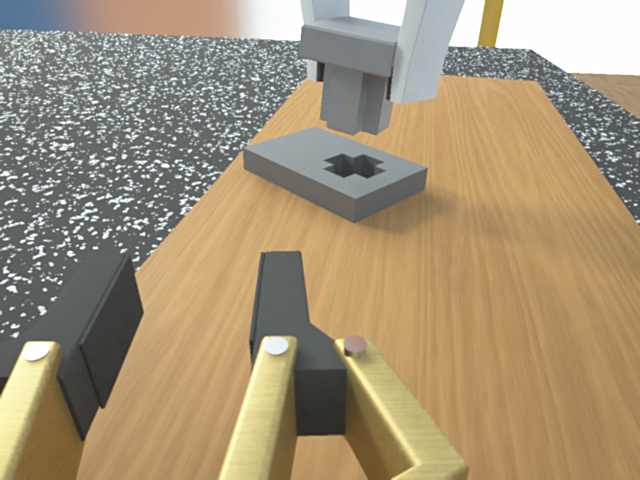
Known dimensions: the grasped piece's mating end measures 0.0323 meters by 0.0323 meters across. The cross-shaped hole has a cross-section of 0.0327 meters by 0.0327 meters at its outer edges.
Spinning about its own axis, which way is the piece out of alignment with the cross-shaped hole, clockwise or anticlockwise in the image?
It's out anticlockwise.
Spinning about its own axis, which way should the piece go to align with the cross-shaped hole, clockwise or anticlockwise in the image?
It should go clockwise.
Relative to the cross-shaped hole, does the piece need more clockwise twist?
Yes.
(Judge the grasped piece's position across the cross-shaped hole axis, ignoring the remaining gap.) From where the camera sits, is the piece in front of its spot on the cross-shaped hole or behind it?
in front
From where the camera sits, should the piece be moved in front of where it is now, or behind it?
behind
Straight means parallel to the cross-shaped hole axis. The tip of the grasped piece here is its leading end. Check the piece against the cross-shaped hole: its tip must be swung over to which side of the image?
Right
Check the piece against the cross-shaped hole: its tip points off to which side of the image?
Left
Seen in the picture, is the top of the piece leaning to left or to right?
right
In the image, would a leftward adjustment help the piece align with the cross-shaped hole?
No
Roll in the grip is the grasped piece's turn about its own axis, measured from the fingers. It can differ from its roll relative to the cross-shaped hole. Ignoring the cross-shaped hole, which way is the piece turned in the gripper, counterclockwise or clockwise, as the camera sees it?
It's turned counterclockwise in the gripper.
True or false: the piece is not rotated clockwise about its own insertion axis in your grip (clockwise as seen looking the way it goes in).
True
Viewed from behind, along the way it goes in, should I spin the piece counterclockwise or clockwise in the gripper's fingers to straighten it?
clockwise
